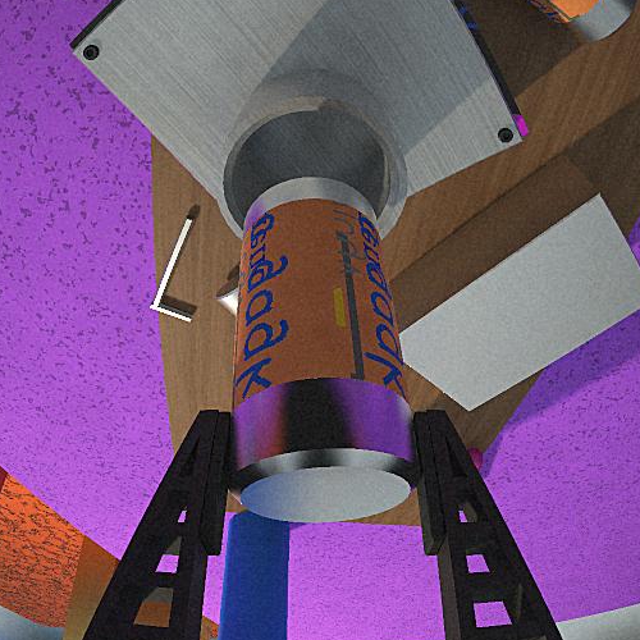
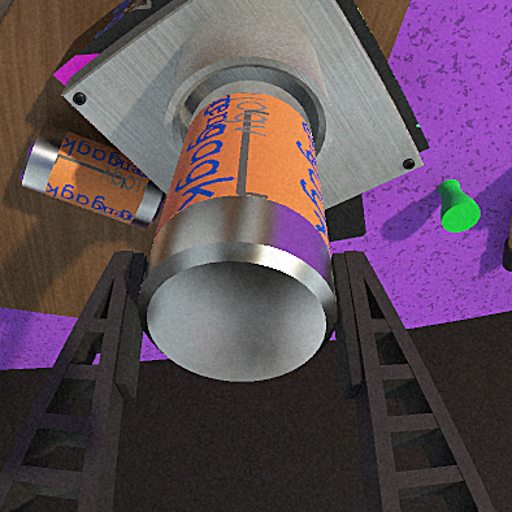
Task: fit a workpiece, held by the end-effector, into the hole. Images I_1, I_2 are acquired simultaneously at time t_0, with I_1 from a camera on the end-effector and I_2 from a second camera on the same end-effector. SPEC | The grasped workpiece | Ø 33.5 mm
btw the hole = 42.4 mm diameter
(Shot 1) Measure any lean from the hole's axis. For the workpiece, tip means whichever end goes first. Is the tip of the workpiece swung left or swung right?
It's swung left.
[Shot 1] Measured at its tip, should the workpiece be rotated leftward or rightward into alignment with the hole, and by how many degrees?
Rightward, 3.4°
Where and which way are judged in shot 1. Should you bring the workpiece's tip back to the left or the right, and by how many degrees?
The right, 3.4°
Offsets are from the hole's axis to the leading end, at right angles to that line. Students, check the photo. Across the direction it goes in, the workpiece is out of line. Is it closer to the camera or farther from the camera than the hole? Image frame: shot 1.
Farther
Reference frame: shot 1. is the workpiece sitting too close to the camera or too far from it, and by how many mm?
too far from the camera, 6.2 mm
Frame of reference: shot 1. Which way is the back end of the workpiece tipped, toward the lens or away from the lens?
Away from the lens
